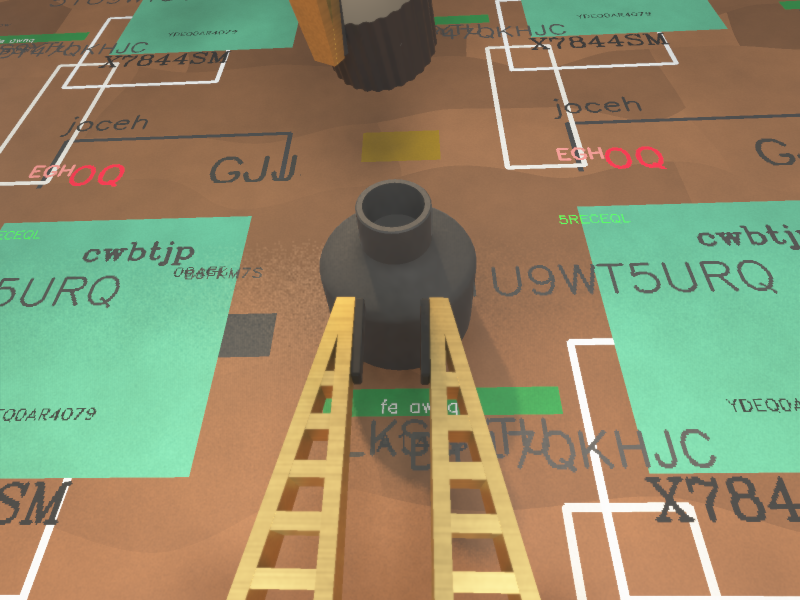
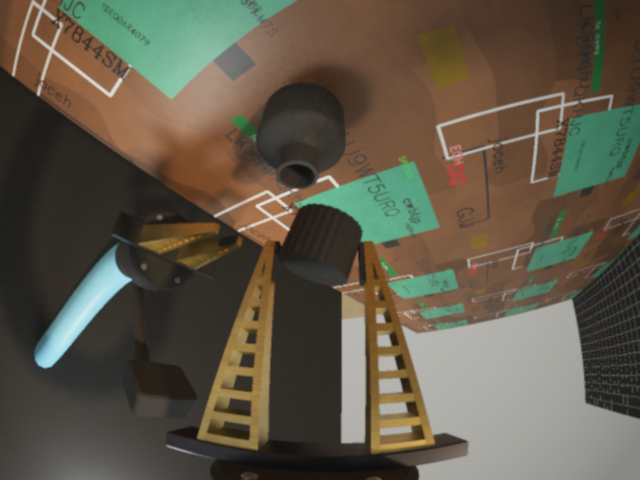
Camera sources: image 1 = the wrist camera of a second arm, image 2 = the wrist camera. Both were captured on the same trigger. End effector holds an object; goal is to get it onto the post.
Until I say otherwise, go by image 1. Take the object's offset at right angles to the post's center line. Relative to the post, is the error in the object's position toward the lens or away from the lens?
Away from the lens

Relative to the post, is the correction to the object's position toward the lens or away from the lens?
Toward the lens

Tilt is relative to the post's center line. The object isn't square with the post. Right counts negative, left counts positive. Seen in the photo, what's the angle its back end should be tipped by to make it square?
-8°

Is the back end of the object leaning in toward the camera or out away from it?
toward

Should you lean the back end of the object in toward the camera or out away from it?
away

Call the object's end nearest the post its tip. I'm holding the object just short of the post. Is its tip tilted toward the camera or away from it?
Away from the camera.
